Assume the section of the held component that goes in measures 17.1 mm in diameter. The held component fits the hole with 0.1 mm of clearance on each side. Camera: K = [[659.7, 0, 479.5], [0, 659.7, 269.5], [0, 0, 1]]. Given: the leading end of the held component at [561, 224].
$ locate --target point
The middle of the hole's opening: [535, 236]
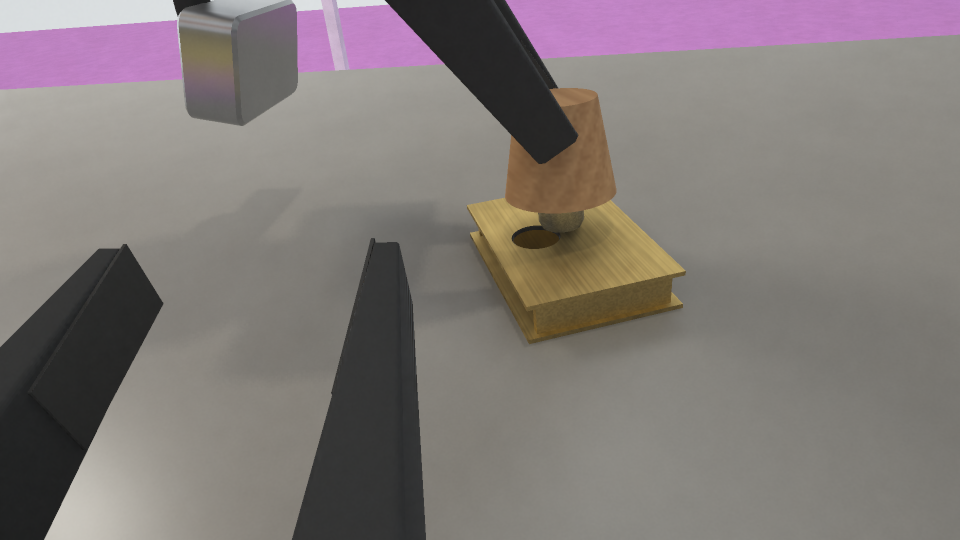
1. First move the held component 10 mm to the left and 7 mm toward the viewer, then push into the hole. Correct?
Not yet. Swing the held component's back end 4° toward the viewer, pivoting on its tip. Then make that move, and guide it straight in.

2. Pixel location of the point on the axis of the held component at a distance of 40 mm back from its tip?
[556, 119]

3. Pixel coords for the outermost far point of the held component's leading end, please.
[560, 217]

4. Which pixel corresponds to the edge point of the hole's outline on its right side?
[559, 235]

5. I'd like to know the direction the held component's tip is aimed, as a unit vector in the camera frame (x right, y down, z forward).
[0.10, 0.89, 0.45]

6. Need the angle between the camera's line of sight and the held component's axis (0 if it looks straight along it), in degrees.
67°

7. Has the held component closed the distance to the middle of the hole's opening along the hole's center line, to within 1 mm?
yes

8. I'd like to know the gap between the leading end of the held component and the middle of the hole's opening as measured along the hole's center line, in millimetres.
1 mm

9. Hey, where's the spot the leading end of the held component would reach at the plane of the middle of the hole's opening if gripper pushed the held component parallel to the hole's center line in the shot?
[561, 226]

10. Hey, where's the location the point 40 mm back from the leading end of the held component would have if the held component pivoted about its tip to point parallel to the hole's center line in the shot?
[558, 122]
